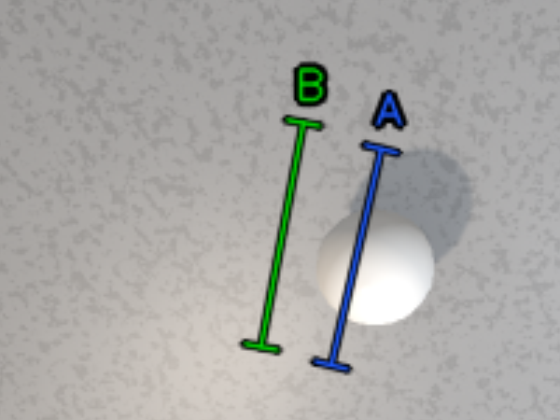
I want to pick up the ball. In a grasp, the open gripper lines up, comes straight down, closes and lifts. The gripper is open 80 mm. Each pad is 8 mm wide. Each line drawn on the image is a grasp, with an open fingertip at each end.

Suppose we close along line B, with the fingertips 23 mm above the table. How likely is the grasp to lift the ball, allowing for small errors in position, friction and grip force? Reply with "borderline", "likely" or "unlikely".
unlikely
